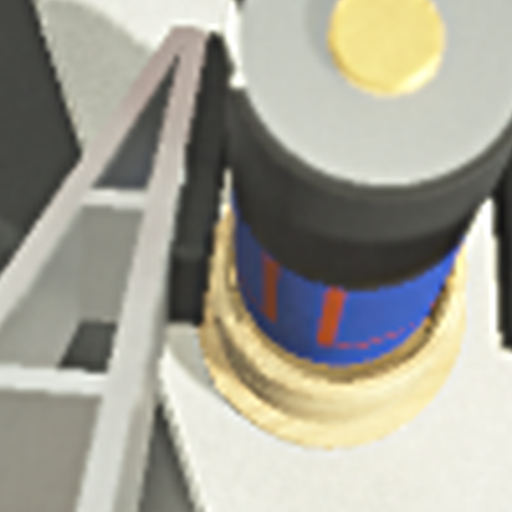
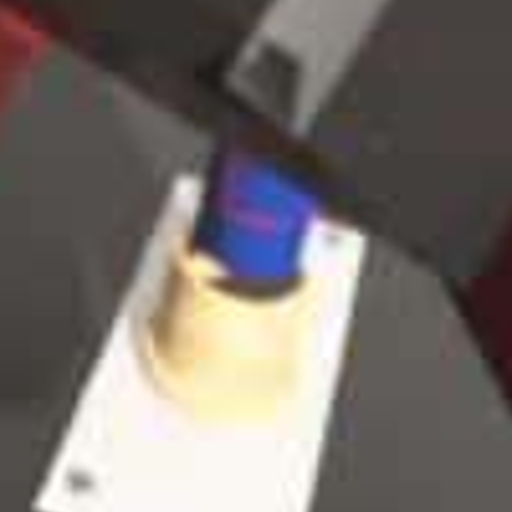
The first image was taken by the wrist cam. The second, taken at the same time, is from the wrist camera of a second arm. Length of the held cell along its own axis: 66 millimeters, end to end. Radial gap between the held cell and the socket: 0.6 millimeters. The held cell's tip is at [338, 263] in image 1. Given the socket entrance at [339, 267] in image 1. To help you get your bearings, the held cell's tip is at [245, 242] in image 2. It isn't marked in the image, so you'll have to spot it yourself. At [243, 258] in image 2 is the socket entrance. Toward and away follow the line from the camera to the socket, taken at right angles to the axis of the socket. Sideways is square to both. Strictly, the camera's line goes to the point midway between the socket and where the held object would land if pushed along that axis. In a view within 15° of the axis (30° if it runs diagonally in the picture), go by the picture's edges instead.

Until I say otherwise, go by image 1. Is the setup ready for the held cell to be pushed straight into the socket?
Yes. It's lined up and straight, so guide it straight in.
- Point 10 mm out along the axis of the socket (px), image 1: [344, 245]
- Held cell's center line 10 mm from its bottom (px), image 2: [258, 196]
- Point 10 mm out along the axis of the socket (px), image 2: [256, 212]
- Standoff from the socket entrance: 3.4 mm
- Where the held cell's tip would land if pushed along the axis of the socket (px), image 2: [241, 258]
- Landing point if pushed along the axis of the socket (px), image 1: [336, 270]
